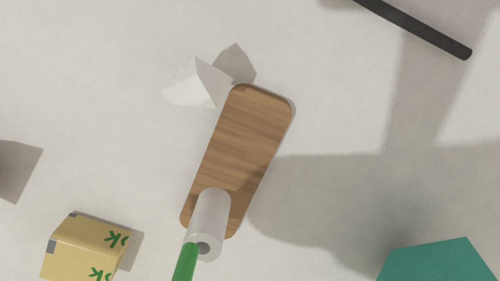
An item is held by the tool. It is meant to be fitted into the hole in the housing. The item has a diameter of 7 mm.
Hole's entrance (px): [201, 248]
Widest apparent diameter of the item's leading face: 18 px
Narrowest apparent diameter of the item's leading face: 14 px
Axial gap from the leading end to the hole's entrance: 0.88 cm
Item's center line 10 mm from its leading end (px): [184, 270]
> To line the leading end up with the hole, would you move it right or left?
Right
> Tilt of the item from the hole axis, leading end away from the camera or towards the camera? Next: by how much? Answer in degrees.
1.6 degrees away
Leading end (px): [190, 249]
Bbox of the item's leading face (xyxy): [181, 242, 199, 255]
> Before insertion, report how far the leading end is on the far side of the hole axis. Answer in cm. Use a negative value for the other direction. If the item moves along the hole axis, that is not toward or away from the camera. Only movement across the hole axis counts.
-0.77
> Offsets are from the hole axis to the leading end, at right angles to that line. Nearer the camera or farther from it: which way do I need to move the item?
Farther from it.
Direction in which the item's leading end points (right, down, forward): [-0.05, -0.35, 0.94]
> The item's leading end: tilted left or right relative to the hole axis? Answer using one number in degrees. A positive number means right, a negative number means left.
-1.4
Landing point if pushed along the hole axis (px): [195, 232]
